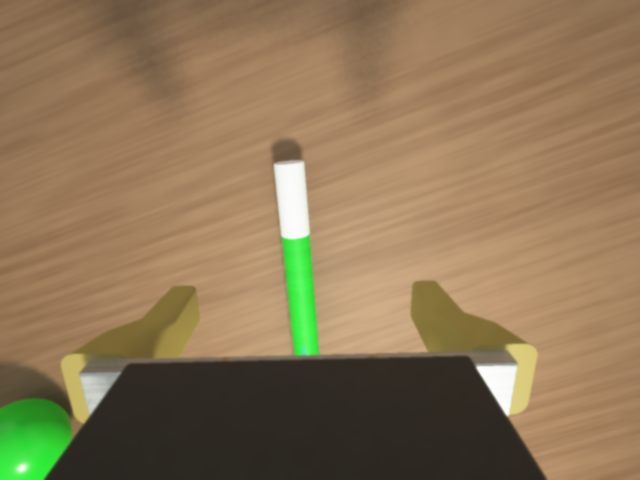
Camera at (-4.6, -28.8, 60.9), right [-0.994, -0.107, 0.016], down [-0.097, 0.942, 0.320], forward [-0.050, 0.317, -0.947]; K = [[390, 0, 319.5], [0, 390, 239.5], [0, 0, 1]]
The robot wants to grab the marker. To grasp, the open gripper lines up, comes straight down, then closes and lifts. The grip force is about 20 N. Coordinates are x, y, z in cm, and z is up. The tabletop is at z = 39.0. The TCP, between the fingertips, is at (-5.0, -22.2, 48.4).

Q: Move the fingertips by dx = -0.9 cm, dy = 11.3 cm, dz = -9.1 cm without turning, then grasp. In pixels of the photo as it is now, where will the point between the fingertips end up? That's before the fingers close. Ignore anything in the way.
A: (305, 390)

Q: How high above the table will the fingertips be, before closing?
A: 0.2 cm

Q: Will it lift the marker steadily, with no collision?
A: No

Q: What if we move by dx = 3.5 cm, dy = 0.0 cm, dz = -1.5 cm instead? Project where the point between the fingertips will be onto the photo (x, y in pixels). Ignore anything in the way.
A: (216, 276)

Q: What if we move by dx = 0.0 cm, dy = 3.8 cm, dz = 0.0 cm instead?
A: (295, 390)
